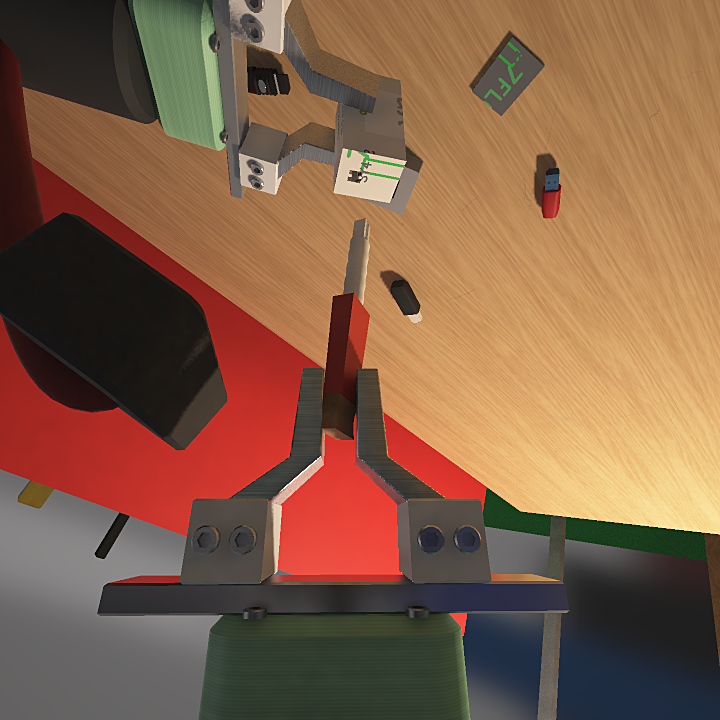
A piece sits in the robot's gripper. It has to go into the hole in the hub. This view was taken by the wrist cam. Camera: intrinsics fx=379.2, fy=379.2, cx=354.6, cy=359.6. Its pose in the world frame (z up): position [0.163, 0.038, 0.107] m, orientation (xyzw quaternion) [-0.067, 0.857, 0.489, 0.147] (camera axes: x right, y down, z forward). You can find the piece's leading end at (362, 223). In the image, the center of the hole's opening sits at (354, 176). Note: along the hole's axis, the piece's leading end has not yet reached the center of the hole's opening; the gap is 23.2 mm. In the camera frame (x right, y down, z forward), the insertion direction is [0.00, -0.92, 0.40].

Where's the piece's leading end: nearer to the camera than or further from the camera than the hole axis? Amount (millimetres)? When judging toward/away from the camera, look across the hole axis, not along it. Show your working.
Tip at (362, 223), hole at (354, 176)
Gap along the axis ≈ 23.2 mm
Pushed straight in, it lands at (362, 175)
Its miss has a component of 1.2 px nearer to the camera
Scale that way ≈ 2.25 px/mm
Offset = 1.2 / 2.25 = 0.5 mm
So: Nearer, 0.5 mm
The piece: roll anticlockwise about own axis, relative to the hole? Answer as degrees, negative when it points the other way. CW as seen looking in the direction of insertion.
36
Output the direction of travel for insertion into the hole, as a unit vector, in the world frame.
[0.31, -0.13, -0.94]
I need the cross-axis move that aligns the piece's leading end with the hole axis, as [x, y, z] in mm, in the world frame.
[2.6, 0.5, 0.8]
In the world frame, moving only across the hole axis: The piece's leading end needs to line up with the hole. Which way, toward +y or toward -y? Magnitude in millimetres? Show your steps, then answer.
Move to the right ≈ -2.7 mm, along [-0.95, 0.02, -0.31]
Move further from the camera ≈ 0.6 mm, along [0.06, 0.99, -0.12]
y: -2.7 × 0.02 + 0.6 × 0.99 = 0.5 mm
So: +y, 0.5 mm
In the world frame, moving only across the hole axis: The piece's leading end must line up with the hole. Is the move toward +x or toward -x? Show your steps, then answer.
Move to the right ≈ -2.7 mm, along [-0.95, 0.02, -0.31]
Move further from the camera ≈ 0.6 mm, along [0.06, 0.99, -0.12]
x: -2.7 × -0.95 + 0.6 × 0.06 = 2.6 mm
So: +x
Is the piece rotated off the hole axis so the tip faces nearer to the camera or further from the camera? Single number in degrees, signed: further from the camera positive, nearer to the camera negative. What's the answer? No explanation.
1
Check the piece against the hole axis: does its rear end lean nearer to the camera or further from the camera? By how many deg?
Nearer, 1 degree
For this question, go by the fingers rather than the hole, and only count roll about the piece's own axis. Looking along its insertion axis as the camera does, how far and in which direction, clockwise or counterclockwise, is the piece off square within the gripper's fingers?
It's 25° counterclockwise off square in the fingers.
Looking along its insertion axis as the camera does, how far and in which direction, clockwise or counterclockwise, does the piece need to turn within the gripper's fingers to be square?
It needs to turn 25° clockwise in the fingers.
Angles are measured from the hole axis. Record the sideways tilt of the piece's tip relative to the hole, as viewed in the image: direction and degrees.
Right, 6°
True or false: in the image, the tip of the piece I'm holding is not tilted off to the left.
True
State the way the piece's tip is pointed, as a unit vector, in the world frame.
[0.21, -0.11, -0.97]
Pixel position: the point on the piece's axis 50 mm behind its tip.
(346, 352)
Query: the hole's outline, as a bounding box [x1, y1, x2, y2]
[347, 170, 362, 182]
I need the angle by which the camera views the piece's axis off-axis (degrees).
46 degrees
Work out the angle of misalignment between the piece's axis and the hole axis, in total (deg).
6 degrees
